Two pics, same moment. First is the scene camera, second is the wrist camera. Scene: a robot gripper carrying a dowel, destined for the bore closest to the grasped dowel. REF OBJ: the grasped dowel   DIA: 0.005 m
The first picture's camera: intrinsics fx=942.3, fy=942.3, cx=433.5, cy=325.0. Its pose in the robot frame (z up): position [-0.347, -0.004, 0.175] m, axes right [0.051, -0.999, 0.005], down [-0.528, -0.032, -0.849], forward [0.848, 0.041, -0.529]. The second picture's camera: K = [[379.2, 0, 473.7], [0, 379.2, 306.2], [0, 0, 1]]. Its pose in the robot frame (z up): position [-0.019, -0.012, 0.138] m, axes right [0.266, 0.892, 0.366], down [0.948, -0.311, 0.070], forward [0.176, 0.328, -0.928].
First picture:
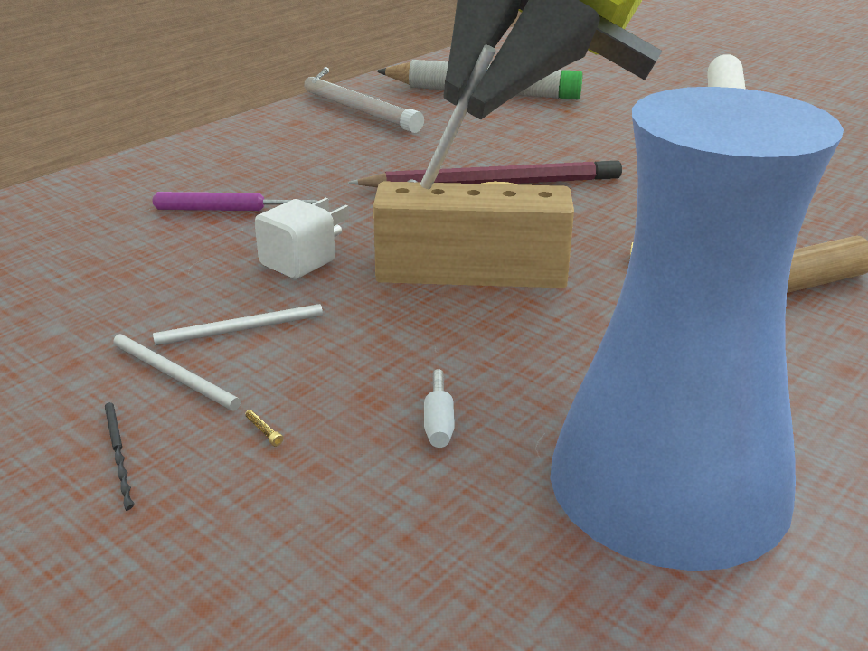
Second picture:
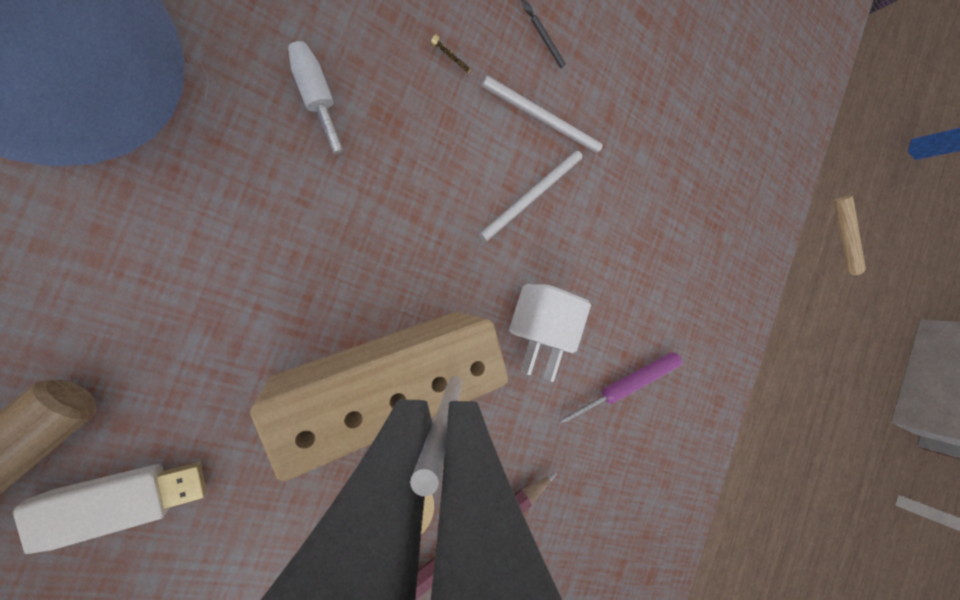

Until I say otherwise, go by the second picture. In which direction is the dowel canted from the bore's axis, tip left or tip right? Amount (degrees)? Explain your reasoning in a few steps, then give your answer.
Tip at (455, 382)
50 mm back along its center line: (437, 442)
If it were straight, that would be at (524, 437)
The difference has a component of 81.3 px left
At about 4.1 px/mm, that's 81.3 / 4.1 = 19.8 mm
Its tail end leans asin(19.8 / 50) = 23° that way, so its tip points right
Answer: Right, 23°

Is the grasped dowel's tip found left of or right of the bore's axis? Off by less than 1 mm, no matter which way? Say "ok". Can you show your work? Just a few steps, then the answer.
Tip at (455, 382), bore at (439, 384)
Gap along the axis ≈ 2.4 mm
Pushed straight in, it lands at (453, 381)
Its miss has a component of 14.1 px right
Scale that way ≈ 2.68 px/mm
Offset = 14.1 / 2.68 = 5.3 mm
Answer: Right

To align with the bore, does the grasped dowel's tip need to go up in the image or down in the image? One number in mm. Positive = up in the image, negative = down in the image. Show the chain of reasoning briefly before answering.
Tip at (455, 382), bore at (439, 384)
Gap along the axis ≈ 2.4 mm
Pushed straight in, it lands at (453, 381)
Its miss has a component of 2.0 px up in the image
Scale that way ≈ 2.74 px/mm
Offset = 2.0 / 2.74 = 0.7 mm
Answer: -0.7
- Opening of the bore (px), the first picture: (437, 191)
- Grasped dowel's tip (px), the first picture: (425, 185)
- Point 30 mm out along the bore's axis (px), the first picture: (438, 124)
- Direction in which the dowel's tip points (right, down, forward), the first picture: [-0.38, 0.70, 0.60]
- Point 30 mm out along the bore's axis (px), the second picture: (469, 412)
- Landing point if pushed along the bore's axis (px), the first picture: (425, 190)
